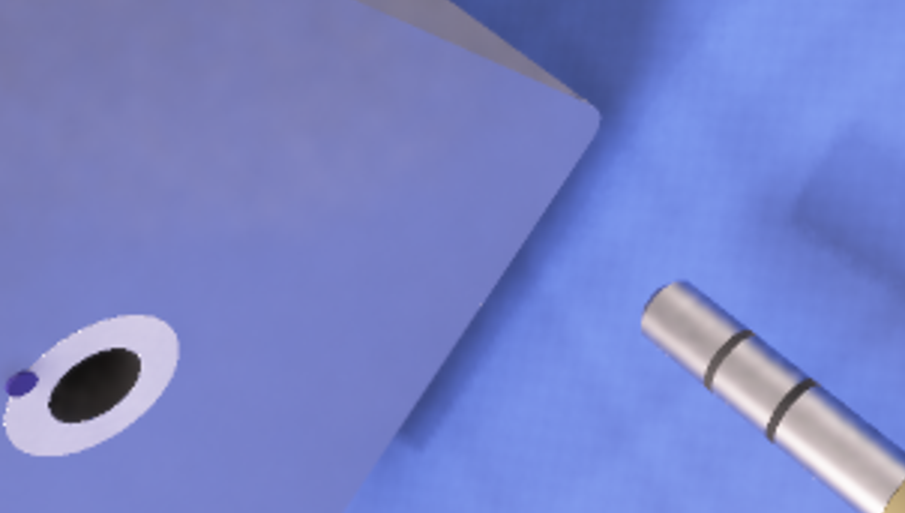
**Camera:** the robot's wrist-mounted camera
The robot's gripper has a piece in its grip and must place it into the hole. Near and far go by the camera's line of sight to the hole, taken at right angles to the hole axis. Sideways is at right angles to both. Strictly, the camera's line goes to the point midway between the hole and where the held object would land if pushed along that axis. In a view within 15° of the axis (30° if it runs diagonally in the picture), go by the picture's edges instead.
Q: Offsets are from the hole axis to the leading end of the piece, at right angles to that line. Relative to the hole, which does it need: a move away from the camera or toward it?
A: toward

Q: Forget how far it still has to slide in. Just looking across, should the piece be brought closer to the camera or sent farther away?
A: closer
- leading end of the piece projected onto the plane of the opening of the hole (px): x=520, y=192

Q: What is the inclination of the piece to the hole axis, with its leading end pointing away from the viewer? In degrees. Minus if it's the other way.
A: 2

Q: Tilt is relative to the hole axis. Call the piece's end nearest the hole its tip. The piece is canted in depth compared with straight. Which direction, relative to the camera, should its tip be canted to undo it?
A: Toward the camera
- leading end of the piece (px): x=659, y=303
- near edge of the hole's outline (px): x=68, y=369
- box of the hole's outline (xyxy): [48, 347, 141, 423]

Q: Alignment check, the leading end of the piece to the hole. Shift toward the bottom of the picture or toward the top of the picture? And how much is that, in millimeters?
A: 33.7 mm down

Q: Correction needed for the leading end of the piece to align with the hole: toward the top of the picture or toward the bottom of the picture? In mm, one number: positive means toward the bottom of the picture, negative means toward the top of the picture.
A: 33.7
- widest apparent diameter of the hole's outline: 105 px
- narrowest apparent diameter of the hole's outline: 57 px
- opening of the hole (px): x=95, y=385
